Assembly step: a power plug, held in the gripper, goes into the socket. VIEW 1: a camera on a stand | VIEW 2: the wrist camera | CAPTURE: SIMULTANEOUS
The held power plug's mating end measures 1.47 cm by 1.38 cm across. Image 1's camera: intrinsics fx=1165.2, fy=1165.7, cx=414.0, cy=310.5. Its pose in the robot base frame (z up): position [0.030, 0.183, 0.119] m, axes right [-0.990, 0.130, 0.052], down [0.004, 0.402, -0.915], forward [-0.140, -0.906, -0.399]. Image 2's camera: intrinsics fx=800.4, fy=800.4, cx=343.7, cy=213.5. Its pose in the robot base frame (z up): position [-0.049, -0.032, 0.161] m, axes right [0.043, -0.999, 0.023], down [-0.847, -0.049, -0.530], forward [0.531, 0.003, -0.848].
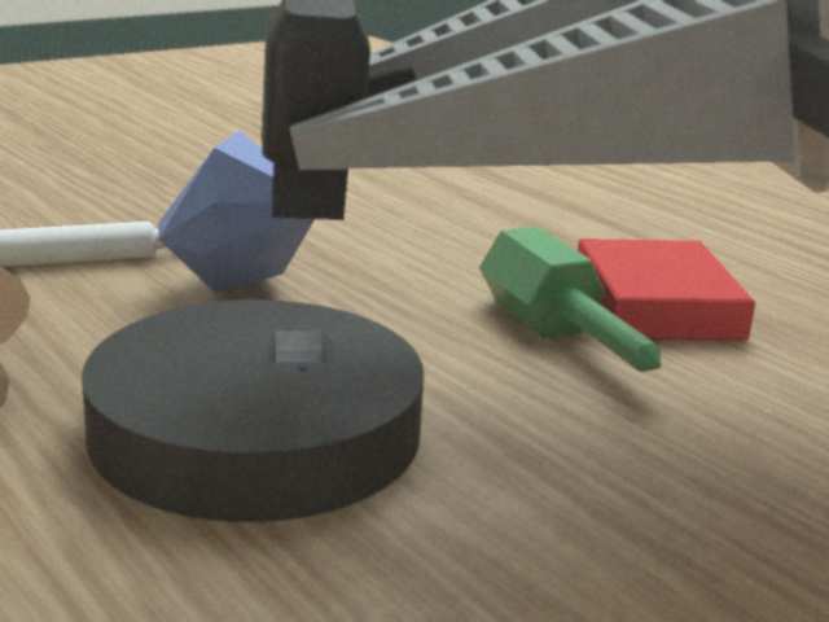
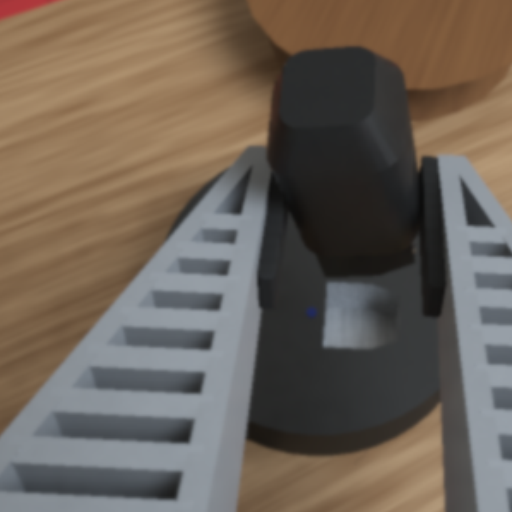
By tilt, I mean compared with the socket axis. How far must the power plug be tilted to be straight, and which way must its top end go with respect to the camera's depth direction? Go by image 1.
11 degrees, top end away from the camera
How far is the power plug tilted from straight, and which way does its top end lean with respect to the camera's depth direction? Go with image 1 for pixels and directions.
11 degrees, top end toward the camera
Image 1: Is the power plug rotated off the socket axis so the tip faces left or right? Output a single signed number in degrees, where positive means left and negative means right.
3
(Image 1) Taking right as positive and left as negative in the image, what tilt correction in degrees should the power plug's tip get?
3°
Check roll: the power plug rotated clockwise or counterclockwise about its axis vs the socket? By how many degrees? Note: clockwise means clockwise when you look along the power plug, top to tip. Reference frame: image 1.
0°
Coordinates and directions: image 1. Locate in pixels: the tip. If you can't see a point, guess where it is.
[306, 201]
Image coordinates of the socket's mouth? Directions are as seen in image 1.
[300, 346]
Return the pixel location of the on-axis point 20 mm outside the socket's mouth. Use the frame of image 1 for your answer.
[301, 256]
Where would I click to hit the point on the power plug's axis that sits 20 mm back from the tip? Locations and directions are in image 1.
[313, 107]
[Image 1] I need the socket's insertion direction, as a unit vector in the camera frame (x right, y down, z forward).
[-0.05, 0.92, 0.40]
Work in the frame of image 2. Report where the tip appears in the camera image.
[371, 239]
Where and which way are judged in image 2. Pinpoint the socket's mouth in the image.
[363, 315]
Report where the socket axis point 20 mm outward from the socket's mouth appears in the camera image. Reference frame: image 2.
[368, 268]
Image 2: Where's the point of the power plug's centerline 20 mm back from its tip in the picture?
[352, 173]
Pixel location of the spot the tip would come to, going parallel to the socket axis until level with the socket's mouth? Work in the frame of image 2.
[362, 319]
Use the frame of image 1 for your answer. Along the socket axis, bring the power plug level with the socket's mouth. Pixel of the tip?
[304, 346]
